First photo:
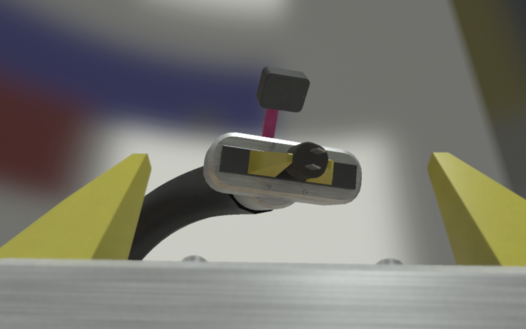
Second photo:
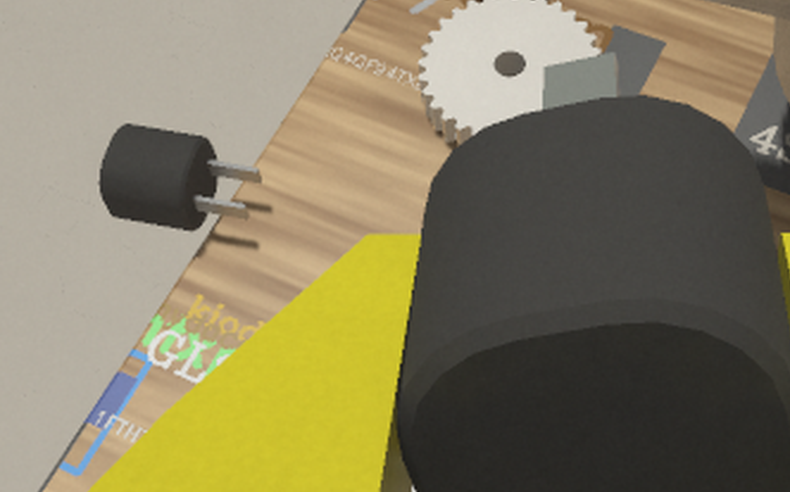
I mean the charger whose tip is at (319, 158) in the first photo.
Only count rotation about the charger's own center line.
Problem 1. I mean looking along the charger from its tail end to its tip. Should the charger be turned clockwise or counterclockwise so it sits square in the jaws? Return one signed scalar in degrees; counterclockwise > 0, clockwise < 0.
-13
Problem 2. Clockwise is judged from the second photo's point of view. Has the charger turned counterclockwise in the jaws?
yes
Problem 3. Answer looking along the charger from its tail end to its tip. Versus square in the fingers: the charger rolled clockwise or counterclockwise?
counterclockwise
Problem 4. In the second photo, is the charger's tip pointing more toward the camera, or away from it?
away
